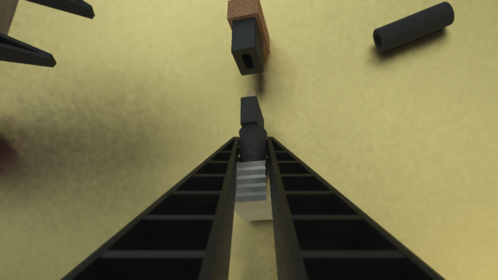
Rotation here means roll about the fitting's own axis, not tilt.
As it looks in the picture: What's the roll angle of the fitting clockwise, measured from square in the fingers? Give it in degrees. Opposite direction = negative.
-11
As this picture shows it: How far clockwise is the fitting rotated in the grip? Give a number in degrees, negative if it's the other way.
-11
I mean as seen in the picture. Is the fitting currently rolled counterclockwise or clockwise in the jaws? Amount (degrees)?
counterclockwise, 11 degrees
